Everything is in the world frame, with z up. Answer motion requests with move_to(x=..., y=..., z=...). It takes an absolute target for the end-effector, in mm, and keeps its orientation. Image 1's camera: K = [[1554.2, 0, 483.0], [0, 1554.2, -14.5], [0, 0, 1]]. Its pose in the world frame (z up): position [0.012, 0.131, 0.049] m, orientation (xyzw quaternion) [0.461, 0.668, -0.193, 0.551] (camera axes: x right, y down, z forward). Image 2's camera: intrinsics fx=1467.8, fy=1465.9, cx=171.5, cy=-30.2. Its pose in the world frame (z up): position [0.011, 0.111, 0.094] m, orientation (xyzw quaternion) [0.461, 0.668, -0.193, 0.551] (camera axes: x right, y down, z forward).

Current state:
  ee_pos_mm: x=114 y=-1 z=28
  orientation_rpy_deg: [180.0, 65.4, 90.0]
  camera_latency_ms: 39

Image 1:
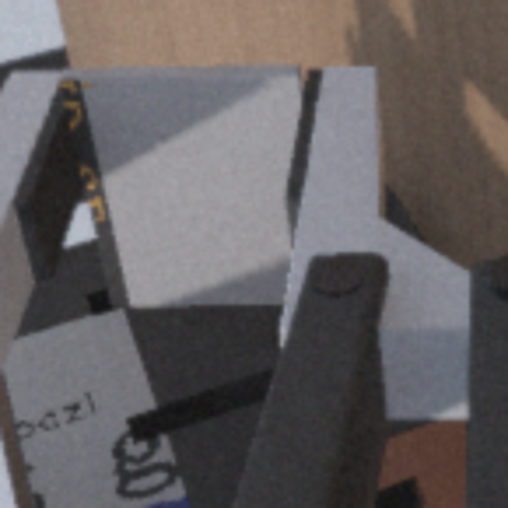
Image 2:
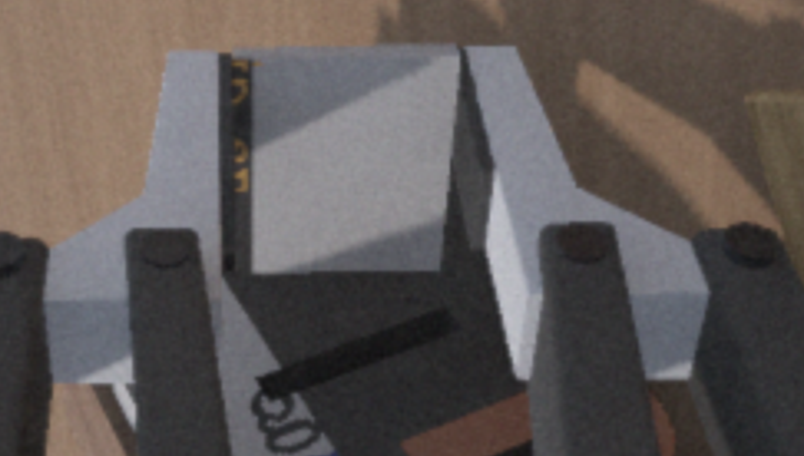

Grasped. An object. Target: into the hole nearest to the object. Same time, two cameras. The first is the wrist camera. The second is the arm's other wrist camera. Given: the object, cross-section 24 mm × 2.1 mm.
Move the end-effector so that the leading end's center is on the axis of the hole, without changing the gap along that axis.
move_to(x=114, y=6, z=28)
